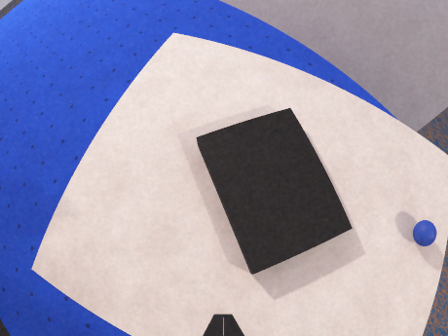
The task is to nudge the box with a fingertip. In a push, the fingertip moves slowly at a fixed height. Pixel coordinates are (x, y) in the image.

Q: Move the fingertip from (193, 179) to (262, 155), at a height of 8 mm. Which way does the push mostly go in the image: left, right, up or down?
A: right

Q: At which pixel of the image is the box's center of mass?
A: (273, 184)

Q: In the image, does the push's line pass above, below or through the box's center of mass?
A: Above it

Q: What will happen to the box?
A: It slides, and turns clockwise by about 25° (seen from above).
